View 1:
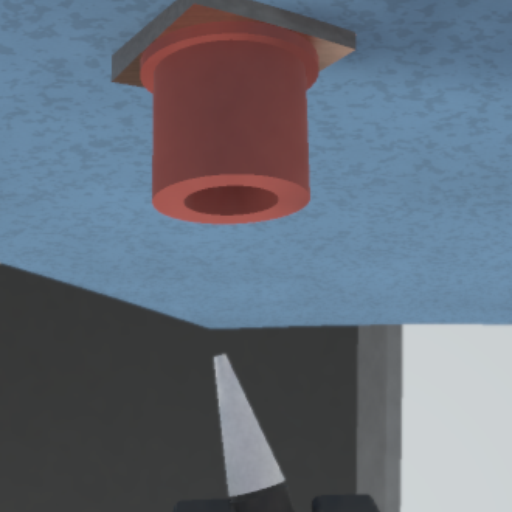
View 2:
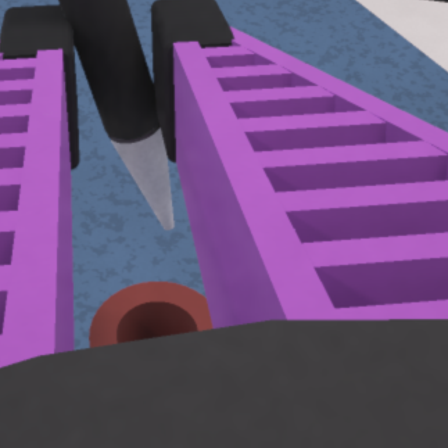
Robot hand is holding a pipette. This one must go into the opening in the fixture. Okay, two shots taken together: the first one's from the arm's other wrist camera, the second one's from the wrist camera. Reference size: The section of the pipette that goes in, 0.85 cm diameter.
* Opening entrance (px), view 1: (231, 201)
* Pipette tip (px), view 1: (219, 355)
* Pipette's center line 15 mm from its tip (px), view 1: (247, 454)
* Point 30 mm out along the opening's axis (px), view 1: (235, 401)
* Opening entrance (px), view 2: (157, 333)
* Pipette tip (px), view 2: (168, 226)
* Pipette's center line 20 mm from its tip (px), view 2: (135, 126)
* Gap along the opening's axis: 22.9 mm
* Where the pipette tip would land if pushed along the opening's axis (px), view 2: (168, 321)
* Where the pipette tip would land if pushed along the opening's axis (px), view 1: (216, 206)
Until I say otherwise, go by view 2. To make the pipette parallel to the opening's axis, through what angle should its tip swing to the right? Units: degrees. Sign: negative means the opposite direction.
-14
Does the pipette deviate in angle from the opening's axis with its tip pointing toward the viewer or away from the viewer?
Toward
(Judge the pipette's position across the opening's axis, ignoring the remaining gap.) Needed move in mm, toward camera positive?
2.6 mm
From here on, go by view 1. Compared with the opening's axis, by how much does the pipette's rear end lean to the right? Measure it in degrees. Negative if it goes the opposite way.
14
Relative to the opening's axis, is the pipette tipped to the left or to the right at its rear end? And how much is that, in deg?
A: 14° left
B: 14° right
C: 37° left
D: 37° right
B
